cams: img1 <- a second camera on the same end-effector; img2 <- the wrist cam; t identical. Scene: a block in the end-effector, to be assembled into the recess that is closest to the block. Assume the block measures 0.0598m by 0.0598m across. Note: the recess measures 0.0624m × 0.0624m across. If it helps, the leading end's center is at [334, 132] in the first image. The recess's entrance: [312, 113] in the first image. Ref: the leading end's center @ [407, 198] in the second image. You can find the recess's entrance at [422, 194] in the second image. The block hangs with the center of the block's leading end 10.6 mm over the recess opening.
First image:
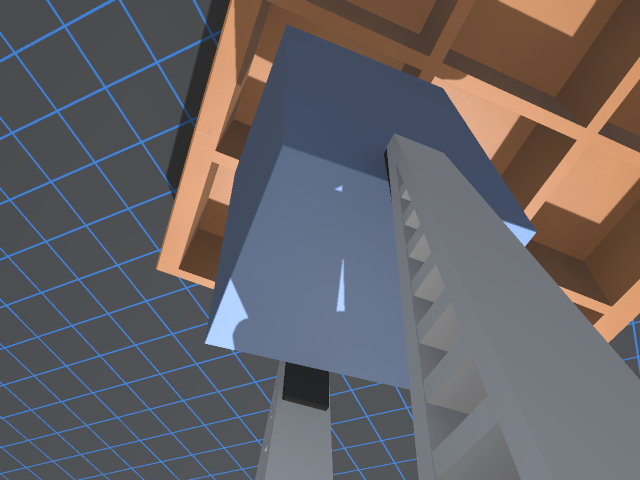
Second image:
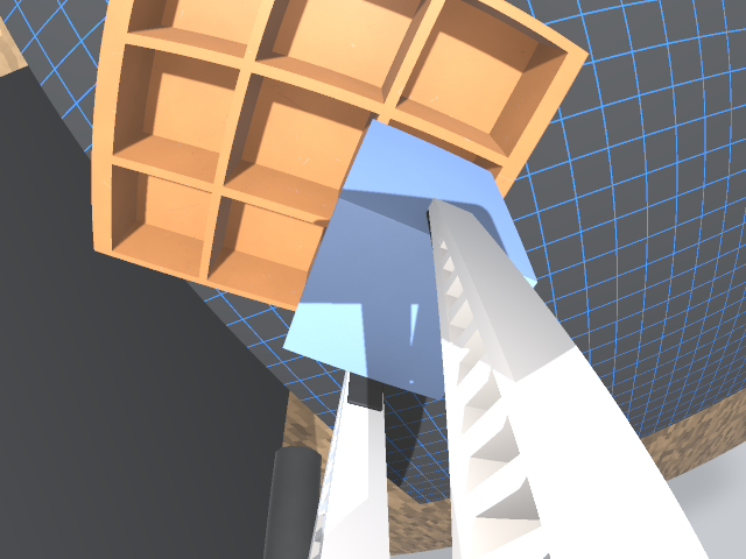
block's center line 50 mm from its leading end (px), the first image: [345, 205]
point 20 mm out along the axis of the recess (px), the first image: [308, 132]
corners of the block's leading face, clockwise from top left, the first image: [286, 23], [443, 88], [371, 216], [234, 172]
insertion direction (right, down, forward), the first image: [0.07, -0.55, 0.83]
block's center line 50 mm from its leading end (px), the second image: [403, 252]
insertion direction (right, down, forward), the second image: [-0.02, -0.64, 0.77]
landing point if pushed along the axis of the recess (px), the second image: [405, 188]
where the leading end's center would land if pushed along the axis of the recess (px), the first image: [335, 122]

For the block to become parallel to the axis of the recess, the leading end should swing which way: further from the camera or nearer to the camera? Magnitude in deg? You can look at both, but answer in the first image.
further, 2 degrees

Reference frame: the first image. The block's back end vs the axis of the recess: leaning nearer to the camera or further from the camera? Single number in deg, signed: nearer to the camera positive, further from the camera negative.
-2

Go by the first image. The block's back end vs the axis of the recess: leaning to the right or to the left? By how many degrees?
right, 7 degrees

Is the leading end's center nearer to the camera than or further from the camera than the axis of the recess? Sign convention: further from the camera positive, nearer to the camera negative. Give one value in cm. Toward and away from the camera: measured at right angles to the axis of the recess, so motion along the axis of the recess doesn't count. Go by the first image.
+0.20

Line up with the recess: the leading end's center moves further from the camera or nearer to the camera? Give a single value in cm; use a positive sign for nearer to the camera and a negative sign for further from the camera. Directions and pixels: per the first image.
+0.20

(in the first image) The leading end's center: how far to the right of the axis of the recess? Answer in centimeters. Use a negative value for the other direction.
+0.95

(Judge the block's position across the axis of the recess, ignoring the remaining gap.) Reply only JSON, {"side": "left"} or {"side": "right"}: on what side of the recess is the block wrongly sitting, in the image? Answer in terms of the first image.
{"side": "right"}
